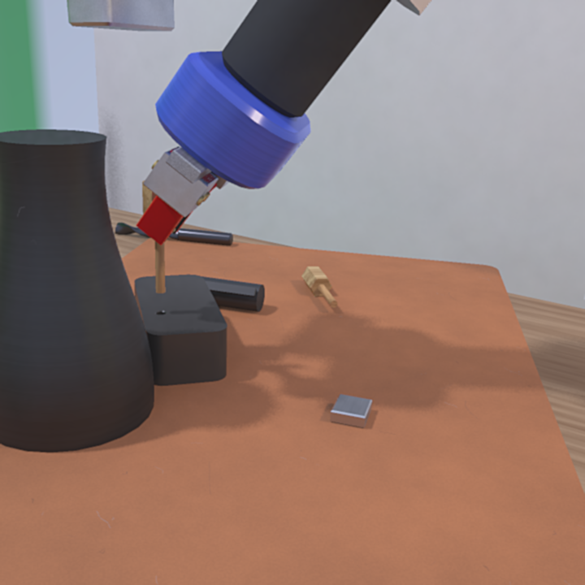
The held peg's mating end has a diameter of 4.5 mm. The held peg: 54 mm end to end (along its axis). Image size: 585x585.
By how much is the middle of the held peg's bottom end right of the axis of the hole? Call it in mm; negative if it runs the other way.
0.0

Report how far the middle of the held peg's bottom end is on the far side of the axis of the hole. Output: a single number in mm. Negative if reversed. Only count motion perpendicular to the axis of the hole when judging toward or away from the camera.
0.0

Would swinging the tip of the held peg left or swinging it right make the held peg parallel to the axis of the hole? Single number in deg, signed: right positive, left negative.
0.2

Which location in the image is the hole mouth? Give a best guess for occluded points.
x=160, y=312

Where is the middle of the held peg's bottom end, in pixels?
x=160, y=291

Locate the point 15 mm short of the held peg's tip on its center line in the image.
x=160, y=262

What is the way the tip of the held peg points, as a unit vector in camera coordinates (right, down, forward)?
[-0.05, 0.94, 0.34]

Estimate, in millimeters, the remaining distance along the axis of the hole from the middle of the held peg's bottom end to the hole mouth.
10.9 mm

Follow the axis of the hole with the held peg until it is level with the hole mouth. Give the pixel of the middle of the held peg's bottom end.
x=160, y=312

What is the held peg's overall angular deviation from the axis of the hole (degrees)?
0.2
